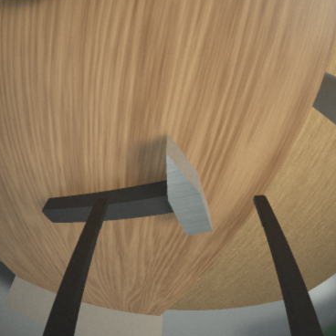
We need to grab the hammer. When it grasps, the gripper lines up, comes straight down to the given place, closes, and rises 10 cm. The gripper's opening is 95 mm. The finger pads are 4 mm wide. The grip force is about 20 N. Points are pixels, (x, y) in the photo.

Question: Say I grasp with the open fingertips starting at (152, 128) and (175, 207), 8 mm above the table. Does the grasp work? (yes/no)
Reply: yes
